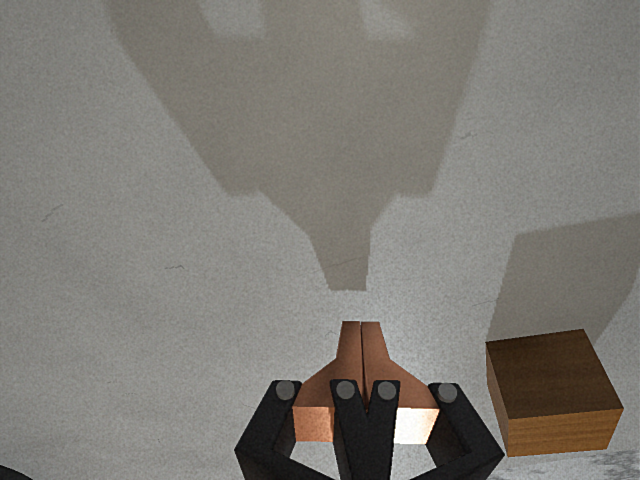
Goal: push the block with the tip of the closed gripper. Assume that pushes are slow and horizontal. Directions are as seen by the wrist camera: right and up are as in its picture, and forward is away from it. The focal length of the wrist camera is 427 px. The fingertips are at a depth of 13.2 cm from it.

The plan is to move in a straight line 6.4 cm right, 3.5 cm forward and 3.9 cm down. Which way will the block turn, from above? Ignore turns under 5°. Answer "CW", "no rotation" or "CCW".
CCW

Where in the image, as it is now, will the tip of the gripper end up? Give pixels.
(513, 419)

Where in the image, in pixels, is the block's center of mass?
(544, 394)

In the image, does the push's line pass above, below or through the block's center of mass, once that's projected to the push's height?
Below it
